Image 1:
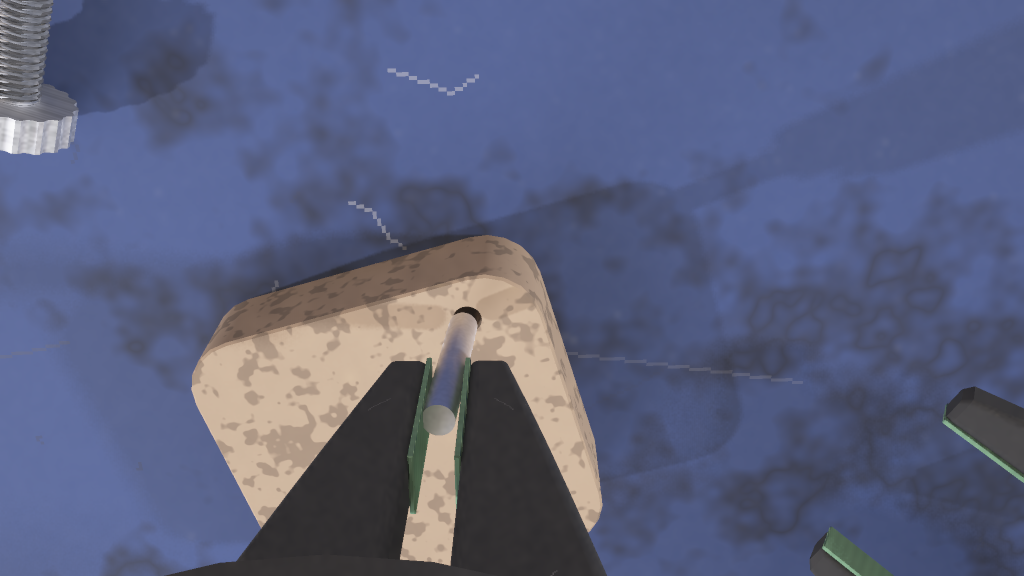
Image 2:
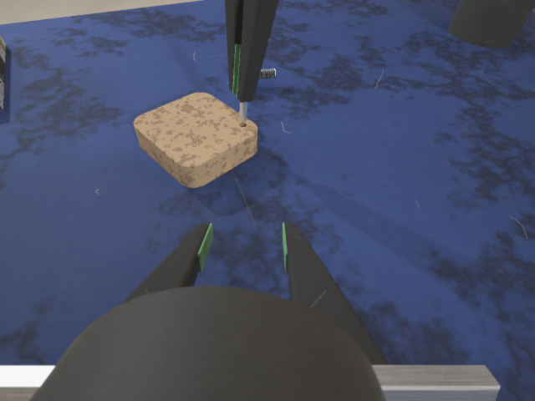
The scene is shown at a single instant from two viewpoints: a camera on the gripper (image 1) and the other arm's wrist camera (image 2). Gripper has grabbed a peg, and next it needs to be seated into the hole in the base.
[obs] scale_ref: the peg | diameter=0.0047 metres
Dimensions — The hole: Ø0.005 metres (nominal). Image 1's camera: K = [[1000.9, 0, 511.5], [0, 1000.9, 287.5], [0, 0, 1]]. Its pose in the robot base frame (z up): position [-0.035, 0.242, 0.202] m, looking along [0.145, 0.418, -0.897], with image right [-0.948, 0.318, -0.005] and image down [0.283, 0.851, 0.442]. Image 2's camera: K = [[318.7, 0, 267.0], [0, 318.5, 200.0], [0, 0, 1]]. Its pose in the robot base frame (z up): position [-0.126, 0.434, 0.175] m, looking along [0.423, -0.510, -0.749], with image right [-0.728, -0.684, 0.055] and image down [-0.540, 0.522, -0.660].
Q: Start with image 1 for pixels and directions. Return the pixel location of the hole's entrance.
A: (467, 319)
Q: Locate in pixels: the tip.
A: (463, 325)
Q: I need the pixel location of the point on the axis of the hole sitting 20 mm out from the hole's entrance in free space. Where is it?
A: (461, 381)
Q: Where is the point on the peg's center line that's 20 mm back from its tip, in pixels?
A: (449, 378)
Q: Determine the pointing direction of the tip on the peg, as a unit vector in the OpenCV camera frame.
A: [0.06, -0.36, 0.93]
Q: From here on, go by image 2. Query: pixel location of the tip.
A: (242, 120)
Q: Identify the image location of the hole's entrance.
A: (242, 124)
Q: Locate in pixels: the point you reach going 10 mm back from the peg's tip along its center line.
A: (243, 106)
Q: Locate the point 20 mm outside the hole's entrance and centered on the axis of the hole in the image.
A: (242, 96)
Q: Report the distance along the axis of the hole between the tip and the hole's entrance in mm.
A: 2.9 mm
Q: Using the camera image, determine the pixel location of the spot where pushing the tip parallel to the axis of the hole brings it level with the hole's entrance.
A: (242, 124)
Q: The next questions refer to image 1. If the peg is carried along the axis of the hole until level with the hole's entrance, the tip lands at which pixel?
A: (464, 317)
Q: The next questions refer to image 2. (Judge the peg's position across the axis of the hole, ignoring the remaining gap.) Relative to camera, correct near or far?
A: Near
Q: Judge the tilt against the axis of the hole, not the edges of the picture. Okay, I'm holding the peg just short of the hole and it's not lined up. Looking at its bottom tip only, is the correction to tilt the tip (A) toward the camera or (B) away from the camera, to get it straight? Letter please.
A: B
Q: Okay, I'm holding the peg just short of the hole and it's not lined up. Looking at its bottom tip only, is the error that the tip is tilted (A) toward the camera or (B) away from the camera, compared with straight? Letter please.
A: A
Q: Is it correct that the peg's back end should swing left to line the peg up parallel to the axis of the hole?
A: Yes
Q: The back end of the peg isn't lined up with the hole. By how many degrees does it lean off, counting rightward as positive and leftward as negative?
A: +3°
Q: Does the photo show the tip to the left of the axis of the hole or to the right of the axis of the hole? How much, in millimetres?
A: Right, 0.1 mm
